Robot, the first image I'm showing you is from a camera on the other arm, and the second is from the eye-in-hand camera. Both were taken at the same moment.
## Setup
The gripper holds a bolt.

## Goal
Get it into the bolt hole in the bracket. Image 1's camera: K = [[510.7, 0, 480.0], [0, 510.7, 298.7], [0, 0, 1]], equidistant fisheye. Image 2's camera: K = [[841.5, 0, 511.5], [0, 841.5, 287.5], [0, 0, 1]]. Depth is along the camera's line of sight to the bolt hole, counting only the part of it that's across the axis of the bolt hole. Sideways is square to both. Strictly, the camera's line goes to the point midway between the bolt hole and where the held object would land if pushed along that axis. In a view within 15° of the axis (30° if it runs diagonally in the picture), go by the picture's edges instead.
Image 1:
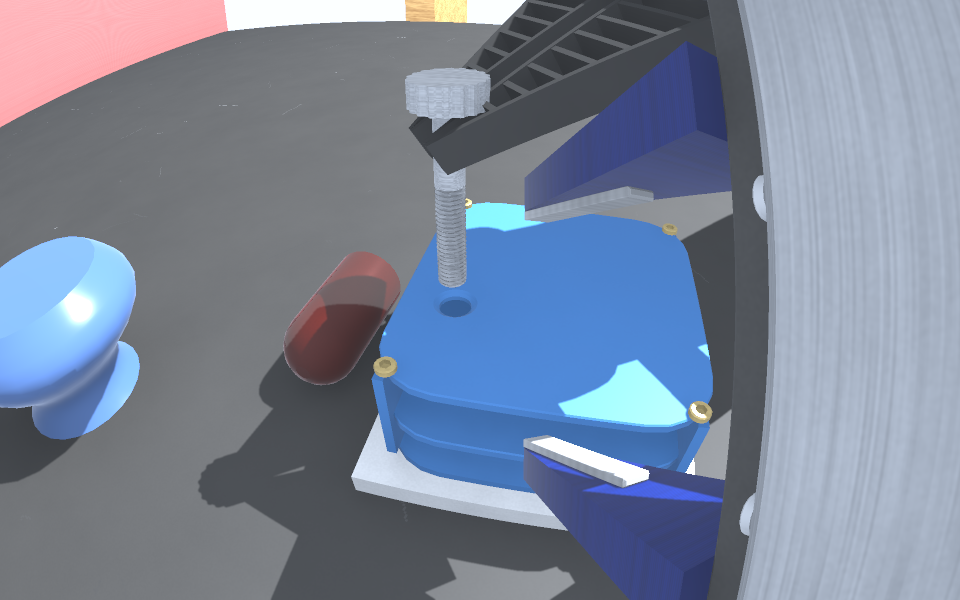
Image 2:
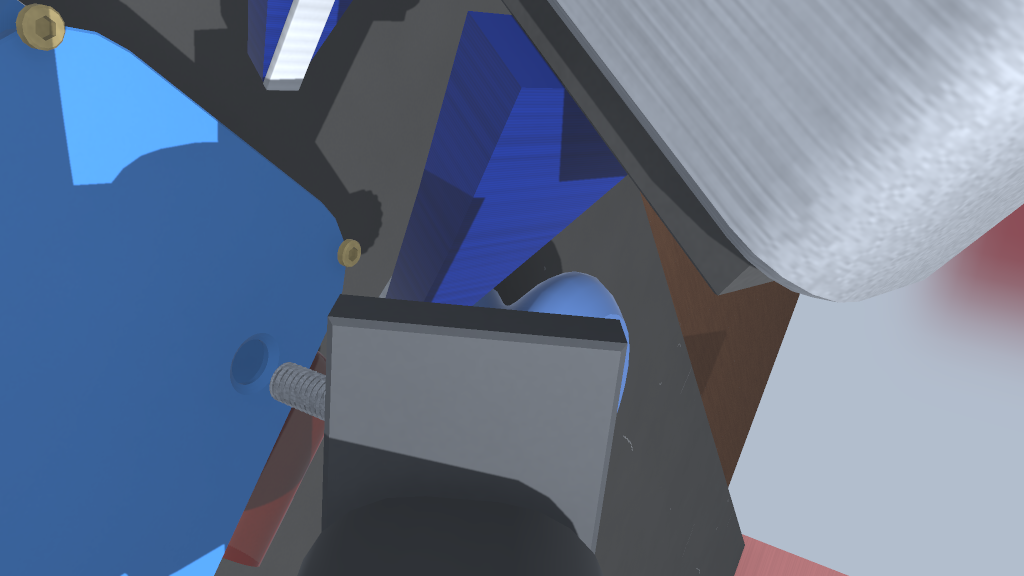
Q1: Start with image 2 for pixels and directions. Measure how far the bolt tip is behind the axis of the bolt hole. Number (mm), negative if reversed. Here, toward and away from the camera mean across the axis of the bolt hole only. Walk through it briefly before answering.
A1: Image 2: leading end at x=283, y=380, bolt hole at x=255, y=364
Image 1: leading end at x=452, y=279, bolt hole at x=455, y=302
Let g be the gap along the axis, d the offset away from image 2's camera, and s the offset downward in image 2
s ≈ 0.9 mm
In image 2 it looks 6.1 mm out along the axis: 0.75 g + 0.66 d = 6.1
In image 1 it looks -0.6 mm across the axis (right is positive): -0.97 d + 0.24 s = -0.6
Solving: g = 7.4 mm, d = 0.8 mm
Final answer: 0.8
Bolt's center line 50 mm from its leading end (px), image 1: x=448, y=104
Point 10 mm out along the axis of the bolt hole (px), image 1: x=454, y=274
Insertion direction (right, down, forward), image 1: [-0.01, 0.78, 0.62]
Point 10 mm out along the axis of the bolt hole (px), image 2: x=292, y=379
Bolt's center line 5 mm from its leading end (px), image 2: x=302, y=388
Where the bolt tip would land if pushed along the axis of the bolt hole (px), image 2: x=256, y=369
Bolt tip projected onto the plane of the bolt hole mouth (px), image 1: x=453, y=300
